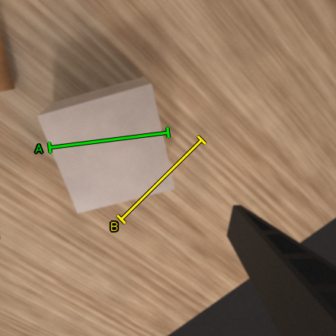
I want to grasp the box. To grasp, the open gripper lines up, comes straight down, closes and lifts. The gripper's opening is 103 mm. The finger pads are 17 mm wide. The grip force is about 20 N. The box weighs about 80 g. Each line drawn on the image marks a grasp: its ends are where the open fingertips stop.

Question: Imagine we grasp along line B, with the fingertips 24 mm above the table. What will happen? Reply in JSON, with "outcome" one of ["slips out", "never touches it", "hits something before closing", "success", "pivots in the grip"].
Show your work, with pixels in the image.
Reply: Open fingertips: (121, 219) and (201, 140)
Way in: clear.
The fingers overlap it by 23 mm from their tips.
They meet a corner or a slope.
That's too steep for friction to hold.
Answer: {"outcome": "slips out"}
